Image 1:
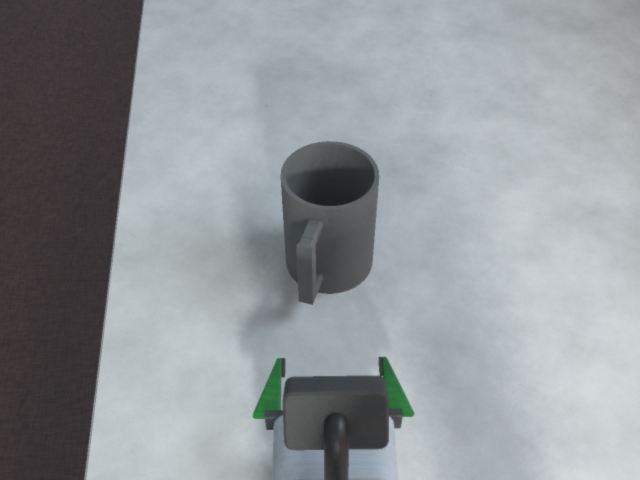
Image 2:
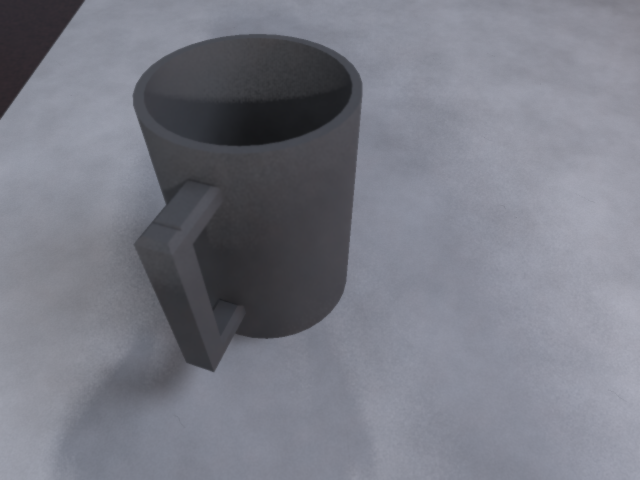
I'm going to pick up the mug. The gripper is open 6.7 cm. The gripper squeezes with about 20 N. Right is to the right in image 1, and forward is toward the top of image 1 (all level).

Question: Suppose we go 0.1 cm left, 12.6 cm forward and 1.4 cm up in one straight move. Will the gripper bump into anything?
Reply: Yes
